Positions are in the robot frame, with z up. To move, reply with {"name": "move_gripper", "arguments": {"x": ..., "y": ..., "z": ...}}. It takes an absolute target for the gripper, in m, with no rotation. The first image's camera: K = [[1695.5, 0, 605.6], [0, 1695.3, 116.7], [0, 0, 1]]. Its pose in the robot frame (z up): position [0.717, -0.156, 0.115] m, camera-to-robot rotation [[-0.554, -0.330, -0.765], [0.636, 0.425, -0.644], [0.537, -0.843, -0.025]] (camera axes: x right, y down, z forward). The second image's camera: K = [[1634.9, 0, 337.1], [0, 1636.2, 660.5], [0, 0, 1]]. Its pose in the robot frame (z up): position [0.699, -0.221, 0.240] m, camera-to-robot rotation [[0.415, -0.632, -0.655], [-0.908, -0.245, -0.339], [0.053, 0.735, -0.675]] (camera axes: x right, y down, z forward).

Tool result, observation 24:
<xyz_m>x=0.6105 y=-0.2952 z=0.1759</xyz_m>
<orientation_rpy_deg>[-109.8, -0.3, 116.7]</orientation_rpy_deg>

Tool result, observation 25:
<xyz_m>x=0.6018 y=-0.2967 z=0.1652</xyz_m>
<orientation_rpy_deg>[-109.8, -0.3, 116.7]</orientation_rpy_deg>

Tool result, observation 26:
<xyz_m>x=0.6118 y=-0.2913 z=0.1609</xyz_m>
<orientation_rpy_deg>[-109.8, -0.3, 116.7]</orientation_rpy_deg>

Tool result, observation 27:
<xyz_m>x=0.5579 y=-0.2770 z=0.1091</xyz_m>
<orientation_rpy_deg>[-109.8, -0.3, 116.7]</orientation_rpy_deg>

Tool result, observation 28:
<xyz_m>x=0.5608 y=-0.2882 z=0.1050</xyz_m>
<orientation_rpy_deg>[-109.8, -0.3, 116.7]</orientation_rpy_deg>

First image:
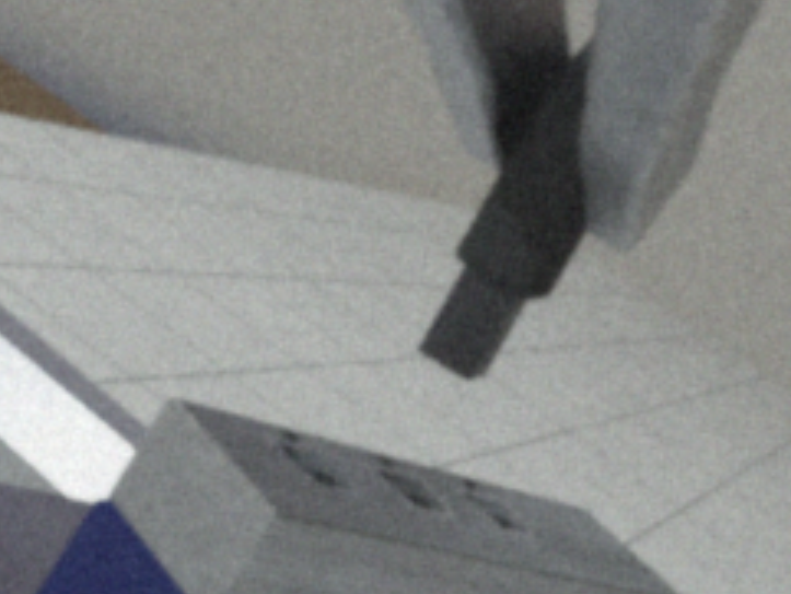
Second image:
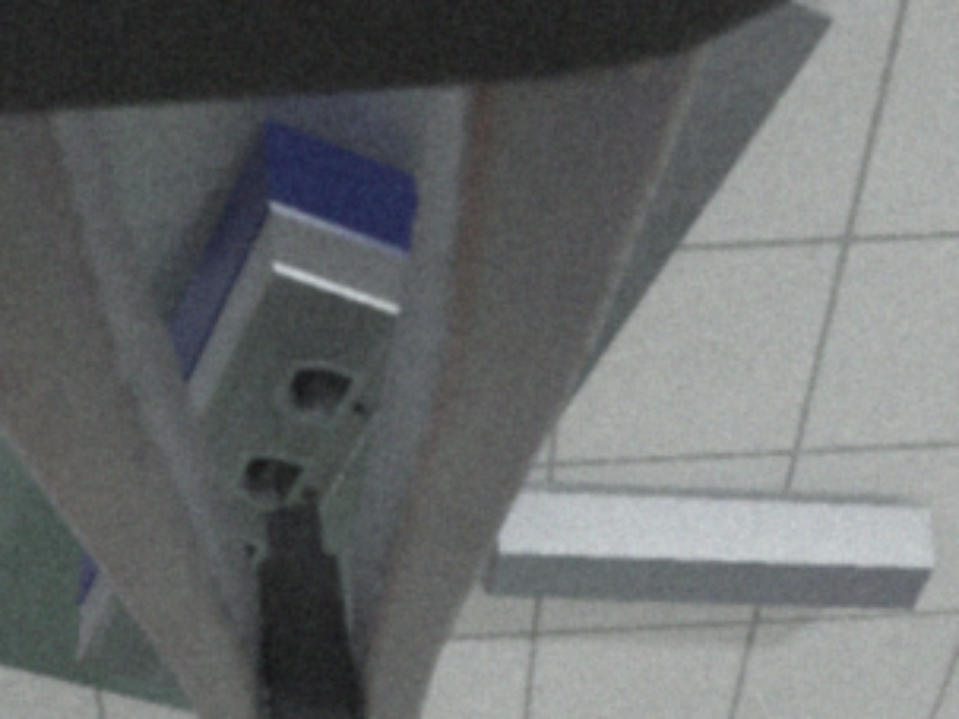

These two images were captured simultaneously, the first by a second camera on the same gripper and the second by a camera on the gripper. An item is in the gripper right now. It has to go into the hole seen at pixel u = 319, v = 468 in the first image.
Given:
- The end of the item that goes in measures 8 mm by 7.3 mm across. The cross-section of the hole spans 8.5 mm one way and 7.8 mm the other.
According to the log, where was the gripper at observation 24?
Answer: x=0.6105 y=-0.2952 z=0.1759
